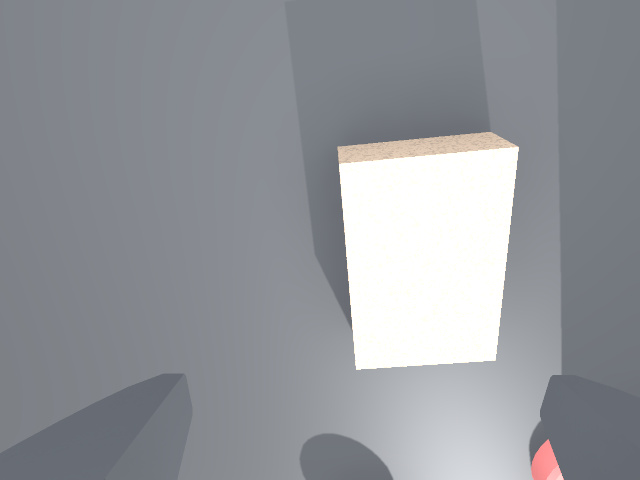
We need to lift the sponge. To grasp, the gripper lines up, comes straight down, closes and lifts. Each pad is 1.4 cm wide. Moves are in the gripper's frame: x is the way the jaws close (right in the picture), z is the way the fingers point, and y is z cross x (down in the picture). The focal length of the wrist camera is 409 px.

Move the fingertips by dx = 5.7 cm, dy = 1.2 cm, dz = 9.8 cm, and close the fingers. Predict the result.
A finger hits the sponge on the way in.

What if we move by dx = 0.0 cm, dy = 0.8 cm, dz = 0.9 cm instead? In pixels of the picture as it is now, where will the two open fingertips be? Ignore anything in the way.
(203, 389) and (523, 390)

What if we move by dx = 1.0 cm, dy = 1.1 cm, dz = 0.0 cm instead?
(231, 422) and (572, 424)

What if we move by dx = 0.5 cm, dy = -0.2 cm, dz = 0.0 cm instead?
(205, 385) and (564, 387)

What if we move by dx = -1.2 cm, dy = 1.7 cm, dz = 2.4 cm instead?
(184, 373) and (464, 374)

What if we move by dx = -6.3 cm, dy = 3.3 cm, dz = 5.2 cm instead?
(90, 355) and (315, 355)

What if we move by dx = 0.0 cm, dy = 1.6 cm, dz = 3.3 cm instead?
(224, 354) and (489, 355)
